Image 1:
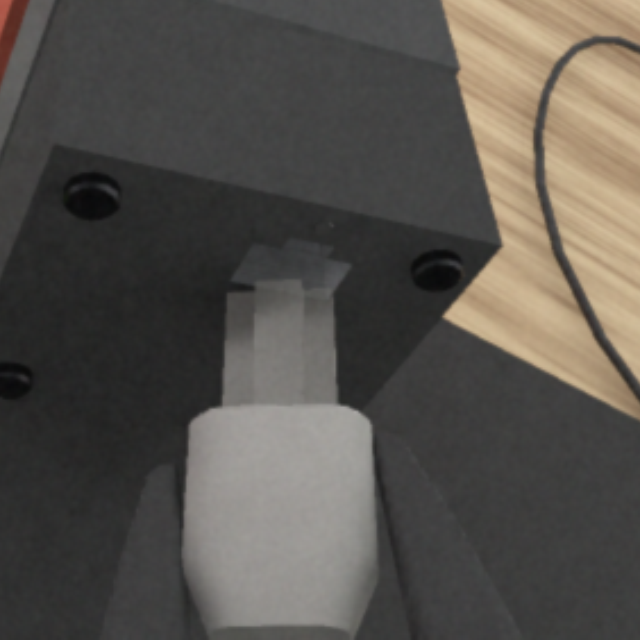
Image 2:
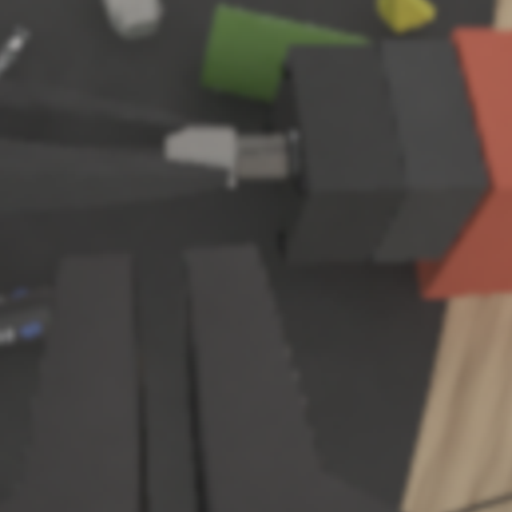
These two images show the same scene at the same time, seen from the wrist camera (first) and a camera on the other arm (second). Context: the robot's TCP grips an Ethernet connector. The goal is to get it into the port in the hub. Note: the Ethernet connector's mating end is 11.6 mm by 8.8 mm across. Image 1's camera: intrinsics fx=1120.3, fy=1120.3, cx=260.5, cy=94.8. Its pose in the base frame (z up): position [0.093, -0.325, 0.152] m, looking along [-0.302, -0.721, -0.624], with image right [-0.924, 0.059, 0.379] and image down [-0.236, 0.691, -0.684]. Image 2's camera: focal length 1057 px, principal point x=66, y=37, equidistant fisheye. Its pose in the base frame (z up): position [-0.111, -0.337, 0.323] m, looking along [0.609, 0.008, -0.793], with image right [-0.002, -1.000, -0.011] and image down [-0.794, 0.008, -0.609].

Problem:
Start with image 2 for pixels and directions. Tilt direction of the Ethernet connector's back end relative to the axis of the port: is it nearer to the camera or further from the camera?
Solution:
further
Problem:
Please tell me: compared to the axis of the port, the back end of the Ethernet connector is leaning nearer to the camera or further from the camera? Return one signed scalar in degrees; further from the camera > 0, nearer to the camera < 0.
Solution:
6
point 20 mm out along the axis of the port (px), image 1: x=307, y=435
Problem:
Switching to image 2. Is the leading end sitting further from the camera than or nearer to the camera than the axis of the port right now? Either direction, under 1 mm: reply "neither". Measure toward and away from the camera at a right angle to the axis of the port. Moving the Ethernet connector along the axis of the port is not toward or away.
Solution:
further
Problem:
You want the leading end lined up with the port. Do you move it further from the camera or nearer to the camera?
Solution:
nearer
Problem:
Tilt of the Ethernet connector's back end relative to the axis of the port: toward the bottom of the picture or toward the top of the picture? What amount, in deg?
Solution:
down, 1°
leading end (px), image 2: x=285, y=155
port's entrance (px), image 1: x=291, y=272
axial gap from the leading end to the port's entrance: 2.2 mm
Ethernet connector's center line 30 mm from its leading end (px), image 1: x=280, y=581
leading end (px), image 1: x=281, y=305
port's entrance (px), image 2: x=294, y=149
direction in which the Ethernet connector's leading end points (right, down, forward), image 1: [0.02, -0.74, 0.67]
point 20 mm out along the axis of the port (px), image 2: x=227, y=151
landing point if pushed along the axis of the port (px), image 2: x=292, y=155
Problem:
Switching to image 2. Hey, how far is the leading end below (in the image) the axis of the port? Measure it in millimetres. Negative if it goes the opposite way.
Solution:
1.7
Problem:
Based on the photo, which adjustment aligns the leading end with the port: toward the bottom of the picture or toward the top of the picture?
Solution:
up
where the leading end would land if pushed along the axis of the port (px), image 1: x=280, y=289
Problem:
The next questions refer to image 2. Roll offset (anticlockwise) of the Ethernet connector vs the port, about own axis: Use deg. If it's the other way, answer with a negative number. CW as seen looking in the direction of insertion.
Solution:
27
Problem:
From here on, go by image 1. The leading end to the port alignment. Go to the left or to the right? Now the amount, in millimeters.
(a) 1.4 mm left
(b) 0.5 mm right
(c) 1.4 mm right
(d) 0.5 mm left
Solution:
c
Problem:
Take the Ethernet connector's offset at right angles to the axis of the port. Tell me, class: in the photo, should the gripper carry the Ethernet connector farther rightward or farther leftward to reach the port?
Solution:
It should carry it farther rightward.
